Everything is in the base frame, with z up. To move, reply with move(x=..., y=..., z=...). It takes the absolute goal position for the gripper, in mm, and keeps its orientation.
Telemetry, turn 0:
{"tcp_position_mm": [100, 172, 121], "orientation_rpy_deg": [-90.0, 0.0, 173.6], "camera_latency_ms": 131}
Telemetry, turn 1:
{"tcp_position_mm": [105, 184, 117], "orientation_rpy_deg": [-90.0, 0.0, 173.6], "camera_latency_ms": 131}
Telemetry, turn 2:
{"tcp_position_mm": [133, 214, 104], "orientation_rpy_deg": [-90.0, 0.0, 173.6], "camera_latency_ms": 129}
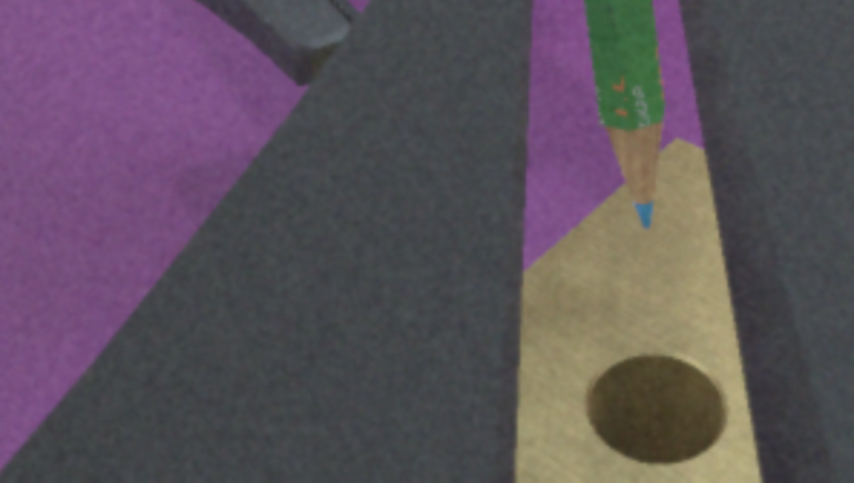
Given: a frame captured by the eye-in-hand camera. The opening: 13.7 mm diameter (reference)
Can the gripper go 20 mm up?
move(x=133, y=214, z=124)
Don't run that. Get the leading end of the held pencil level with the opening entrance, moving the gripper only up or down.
move(x=133, y=214, z=96)
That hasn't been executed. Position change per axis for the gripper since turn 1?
[28, 30, -13]
